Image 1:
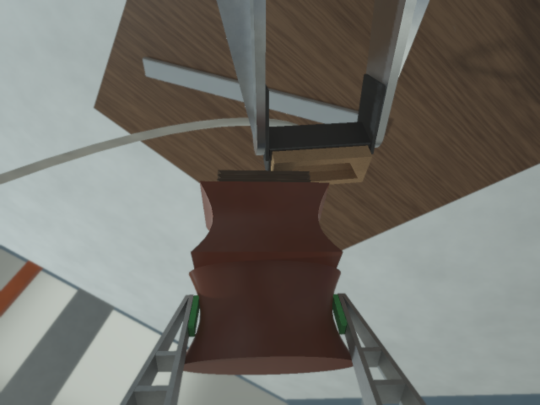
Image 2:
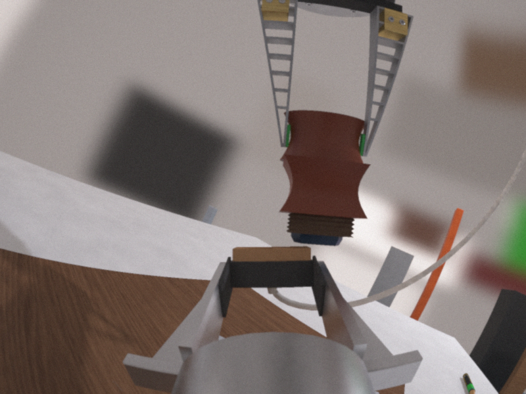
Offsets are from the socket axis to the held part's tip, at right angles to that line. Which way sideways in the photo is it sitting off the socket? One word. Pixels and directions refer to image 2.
right
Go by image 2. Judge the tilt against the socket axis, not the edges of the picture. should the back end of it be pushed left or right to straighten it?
left
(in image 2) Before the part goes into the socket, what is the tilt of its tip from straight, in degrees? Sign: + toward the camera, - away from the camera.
-2.2°
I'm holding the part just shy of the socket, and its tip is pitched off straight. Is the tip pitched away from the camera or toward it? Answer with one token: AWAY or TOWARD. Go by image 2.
AWAY
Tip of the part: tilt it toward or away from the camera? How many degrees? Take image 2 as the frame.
Toward, 2.2°
